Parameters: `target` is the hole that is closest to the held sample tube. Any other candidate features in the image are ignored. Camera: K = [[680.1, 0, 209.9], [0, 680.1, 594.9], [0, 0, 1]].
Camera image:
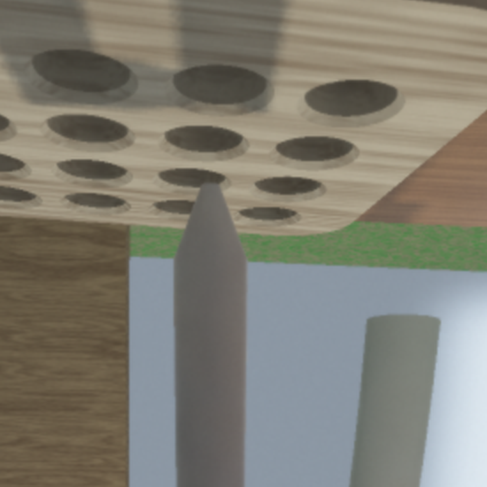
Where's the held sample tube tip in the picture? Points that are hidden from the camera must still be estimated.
[210, 186]
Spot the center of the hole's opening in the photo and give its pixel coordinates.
[219, 92]
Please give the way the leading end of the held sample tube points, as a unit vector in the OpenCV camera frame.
[0.00, -0.97, -0.25]
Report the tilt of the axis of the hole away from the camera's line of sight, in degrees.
68°
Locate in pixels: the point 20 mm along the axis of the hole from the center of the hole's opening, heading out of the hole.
[213, 273]
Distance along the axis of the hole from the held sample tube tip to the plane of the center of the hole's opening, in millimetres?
10.1 mm
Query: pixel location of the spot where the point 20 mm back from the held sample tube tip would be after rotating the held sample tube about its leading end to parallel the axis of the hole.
[205, 356]
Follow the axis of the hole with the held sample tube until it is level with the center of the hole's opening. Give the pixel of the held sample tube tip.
[213, 92]
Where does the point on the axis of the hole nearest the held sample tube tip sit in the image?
[216, 186]
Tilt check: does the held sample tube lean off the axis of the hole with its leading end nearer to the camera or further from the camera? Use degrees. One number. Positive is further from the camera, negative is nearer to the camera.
0
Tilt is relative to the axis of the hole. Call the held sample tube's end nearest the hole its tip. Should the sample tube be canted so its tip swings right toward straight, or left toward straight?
Right
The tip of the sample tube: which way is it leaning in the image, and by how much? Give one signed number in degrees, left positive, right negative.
2°
